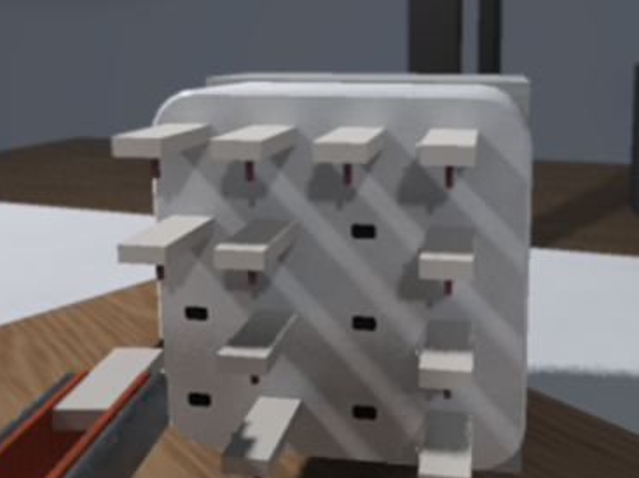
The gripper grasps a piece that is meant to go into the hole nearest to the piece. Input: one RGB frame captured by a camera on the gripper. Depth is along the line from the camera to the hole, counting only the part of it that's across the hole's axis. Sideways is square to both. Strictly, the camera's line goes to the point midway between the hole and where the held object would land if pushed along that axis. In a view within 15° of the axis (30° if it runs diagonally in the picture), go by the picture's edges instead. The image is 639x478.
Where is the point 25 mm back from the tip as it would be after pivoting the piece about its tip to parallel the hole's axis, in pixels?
[71, 414]
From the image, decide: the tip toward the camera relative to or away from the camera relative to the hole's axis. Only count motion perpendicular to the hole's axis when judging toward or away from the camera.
away
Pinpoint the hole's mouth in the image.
[196, 313]
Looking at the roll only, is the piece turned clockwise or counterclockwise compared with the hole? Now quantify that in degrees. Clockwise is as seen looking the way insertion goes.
counterclockwise, 0.5°
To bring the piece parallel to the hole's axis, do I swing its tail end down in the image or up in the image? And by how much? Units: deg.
up, 4.0°
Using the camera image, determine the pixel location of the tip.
[153, 343]
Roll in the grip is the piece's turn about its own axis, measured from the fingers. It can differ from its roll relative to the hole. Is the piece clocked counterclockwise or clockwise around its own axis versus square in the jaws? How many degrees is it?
0.0°
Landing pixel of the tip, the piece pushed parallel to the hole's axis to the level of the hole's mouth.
[182, 318]
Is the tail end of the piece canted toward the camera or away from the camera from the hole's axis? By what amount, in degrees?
toward, 3.8°
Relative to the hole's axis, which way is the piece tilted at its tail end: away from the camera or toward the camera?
toward
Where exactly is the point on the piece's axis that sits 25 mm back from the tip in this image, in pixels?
[84, 416]
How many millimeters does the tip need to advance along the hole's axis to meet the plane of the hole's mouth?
12.2 mm
